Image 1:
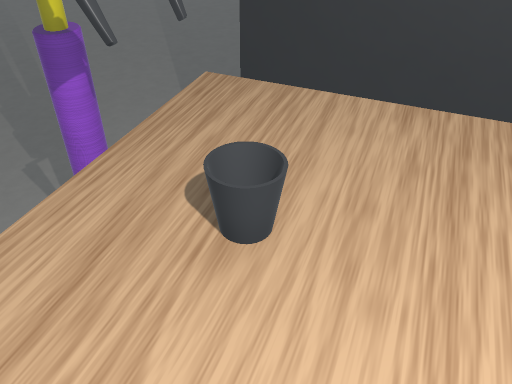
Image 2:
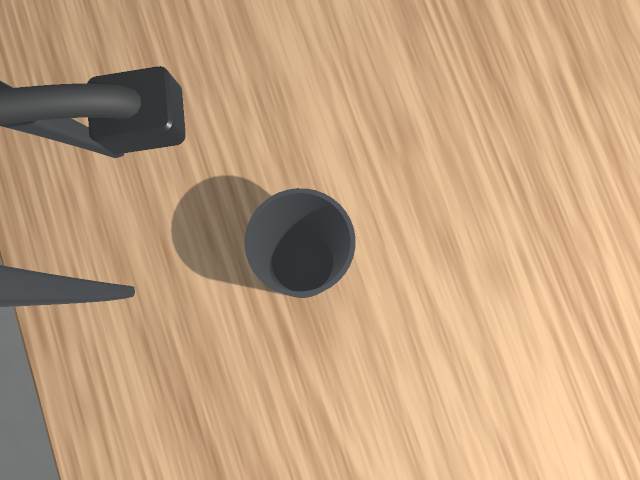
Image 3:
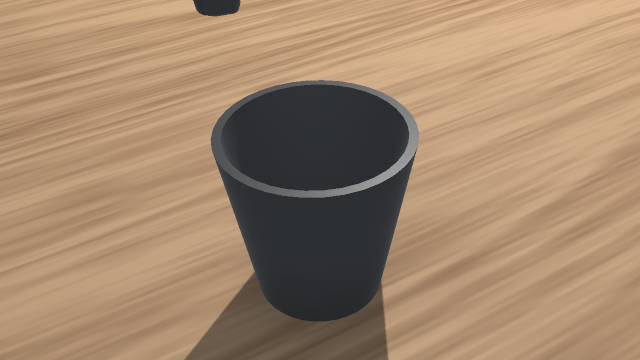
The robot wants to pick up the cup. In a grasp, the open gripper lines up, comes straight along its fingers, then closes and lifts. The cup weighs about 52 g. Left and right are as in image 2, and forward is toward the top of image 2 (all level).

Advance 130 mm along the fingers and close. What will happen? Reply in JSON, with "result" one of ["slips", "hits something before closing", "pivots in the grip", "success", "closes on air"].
{"result": "slips"}
